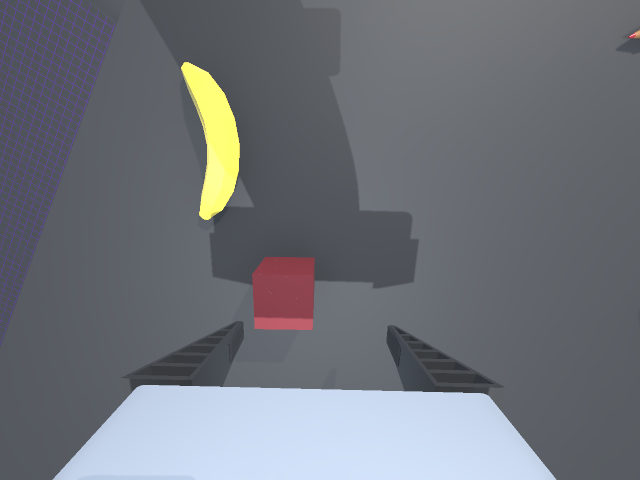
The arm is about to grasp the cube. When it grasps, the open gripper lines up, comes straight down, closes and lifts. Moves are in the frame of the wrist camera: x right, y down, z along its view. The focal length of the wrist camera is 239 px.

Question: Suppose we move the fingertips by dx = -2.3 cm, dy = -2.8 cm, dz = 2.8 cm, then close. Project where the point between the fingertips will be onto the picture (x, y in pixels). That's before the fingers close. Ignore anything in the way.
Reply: (289, 287)

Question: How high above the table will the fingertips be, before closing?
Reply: 2.6 cm

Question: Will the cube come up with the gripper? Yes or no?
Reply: Yes

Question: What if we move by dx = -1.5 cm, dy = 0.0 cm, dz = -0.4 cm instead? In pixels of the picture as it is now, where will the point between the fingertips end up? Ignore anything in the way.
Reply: (295, 333)

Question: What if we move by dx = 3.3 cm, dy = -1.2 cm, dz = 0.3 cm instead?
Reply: (358, 314)

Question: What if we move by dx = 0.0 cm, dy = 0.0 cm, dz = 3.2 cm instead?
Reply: (316, 317)

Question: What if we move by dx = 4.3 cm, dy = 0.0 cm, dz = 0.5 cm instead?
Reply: (371, 329)

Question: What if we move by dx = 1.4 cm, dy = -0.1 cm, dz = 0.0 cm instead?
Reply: (333, 330)

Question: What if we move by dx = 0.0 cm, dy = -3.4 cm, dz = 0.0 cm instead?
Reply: (315, 286)

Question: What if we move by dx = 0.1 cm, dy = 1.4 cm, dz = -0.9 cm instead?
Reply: (316, 355)

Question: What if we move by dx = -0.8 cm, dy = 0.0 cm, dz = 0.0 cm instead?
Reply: (304, 331)
